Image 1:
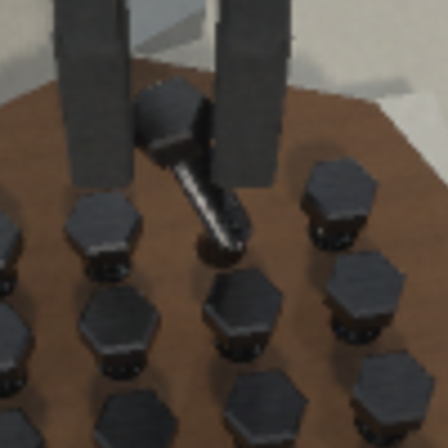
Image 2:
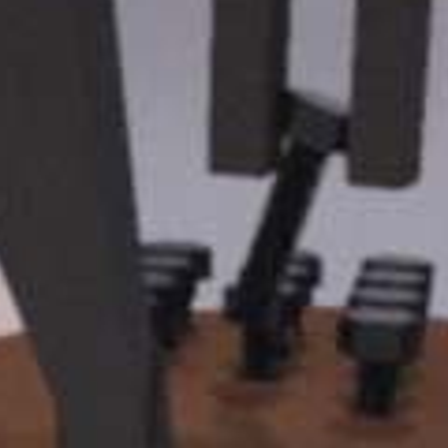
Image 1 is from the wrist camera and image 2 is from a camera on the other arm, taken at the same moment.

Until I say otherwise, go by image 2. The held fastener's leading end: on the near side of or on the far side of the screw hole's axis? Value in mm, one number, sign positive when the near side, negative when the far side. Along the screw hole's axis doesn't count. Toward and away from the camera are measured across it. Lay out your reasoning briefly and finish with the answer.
Image 2: tip at (246, 321), screw hole at (246, 401)
Image 1: tip at (232, 232), screw hole at (220, 246)
Let g be the gap along the axis, d the offset away from image 2's camera, and s the offset to the right in image 2
s ≈ -0.4 mm
In image 2 it looks 9.9 mm out along the axis: 0.97 g + 0.23 d = 9.9
In image 1 it looks 2.0 mm out along the axis: 0.5 g - 0.81 d - 0.29 s = 2.0
Solving: g = 9.4 mm, d = 3.5 mm
Answer: -3.5
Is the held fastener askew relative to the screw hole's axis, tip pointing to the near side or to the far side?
far side
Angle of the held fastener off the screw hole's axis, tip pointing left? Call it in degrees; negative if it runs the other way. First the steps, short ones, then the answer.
Tip at (246, 321)
20 mm back along its center line: (300, 170)
If it were straight, that would be at (252, 157)
The difference has a component of 48.7 px right
At about 8.22 px/mm, that's 48.7 / 8.22 = 5.9 mm
Its back end leans asin(5.9 / 20) = 17° that way, so its tip points left
Answer: 17
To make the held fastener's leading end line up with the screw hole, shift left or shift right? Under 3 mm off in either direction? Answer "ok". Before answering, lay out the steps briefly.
Tip at (246, 321), screw hole at (246, 401)
Gap along the axis ≈ 9.4 mm
Pushed straight in, it lands at (243, 395)
Its miss has a component of 3.0 px left
Scale that way ≈ 7.87 px/mm
Offset = 3.0 / 7.87 = 0.4 mm
Answer: ok
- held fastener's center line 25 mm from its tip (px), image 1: (174, 127)
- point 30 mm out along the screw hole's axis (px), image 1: (227, 123)
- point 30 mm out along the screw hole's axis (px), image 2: (255, 155)
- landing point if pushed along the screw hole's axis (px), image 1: (230, 266)
